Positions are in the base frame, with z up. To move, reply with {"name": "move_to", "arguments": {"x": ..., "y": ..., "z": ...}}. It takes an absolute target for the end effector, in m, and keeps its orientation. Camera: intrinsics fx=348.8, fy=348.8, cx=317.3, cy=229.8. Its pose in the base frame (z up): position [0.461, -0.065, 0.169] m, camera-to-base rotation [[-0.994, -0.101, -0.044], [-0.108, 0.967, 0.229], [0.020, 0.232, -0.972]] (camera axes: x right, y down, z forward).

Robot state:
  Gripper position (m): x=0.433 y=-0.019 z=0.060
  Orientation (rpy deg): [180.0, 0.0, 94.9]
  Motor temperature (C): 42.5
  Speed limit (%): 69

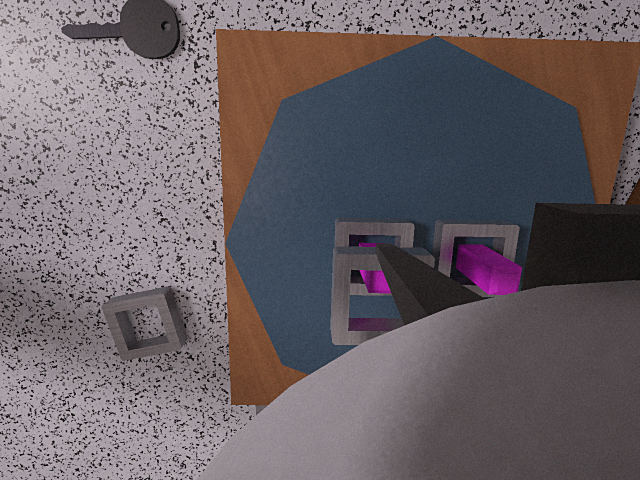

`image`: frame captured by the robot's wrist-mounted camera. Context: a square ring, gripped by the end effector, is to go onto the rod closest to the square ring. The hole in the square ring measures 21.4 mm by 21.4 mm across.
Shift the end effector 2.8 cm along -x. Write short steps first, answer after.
Now at x=0.433 y=-0.019 z=0.060
Move by x=-0.028 y=0.000 z=0.000
x: 0.433 - 0.028 = 0.405
y: -0.019 + 0.000 = -0.019
z: 0.060 + 0.000 = 0.060
Answer: {"name": "move_to", "arguments": {"x": 0.405, "y": -0.019, "z": 0.060}}

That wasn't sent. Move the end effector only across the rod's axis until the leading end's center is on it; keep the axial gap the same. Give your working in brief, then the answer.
Now at x=0.433 y=-0.019 z=0.060
Move by x=-0.003 y=-0.004 z=0.000
x: 0.433 - 0.003 = 0.430
y: -0.019 - 0.004 = -0.023
z: 0.060 + 0.000 = 0.060
Answer: {"name": "move_to", "arguments": {"x": 0.430, "y": -0.023, "z": 0.060}}
